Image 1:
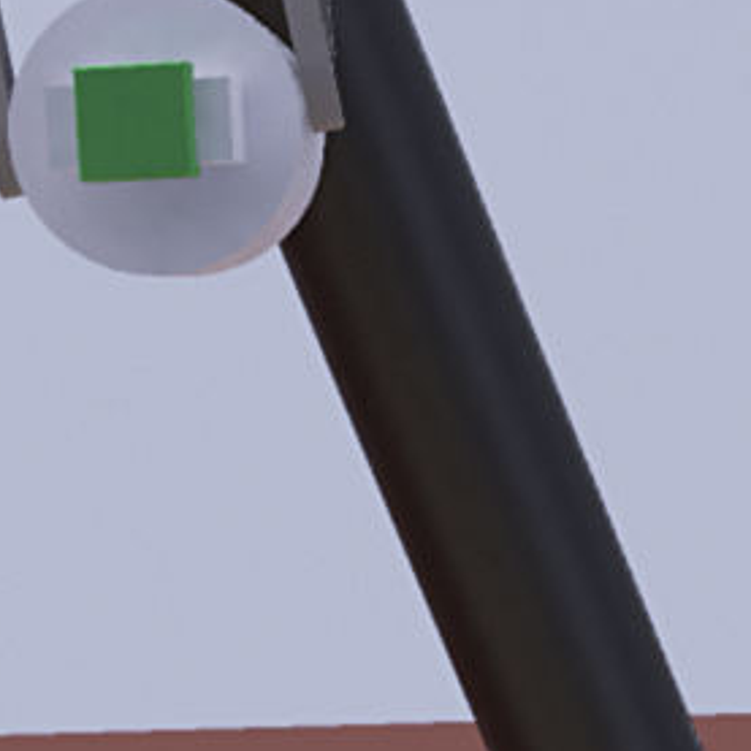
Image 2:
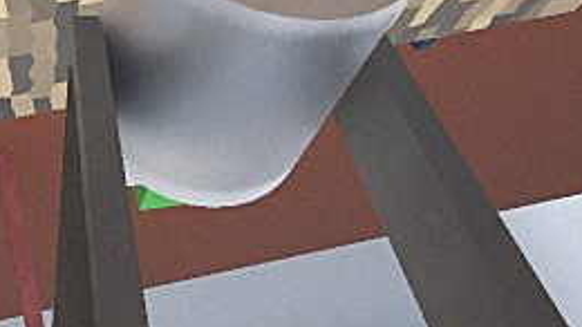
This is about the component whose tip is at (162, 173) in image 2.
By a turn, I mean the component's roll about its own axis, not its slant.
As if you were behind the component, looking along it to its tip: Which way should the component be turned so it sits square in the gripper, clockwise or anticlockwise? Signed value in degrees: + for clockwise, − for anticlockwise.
9

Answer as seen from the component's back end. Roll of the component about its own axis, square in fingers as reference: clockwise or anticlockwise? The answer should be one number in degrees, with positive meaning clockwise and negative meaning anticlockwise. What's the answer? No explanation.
-9

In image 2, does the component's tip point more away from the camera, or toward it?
away

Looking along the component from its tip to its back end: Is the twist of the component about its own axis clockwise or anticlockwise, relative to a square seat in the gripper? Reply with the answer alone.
clockwise
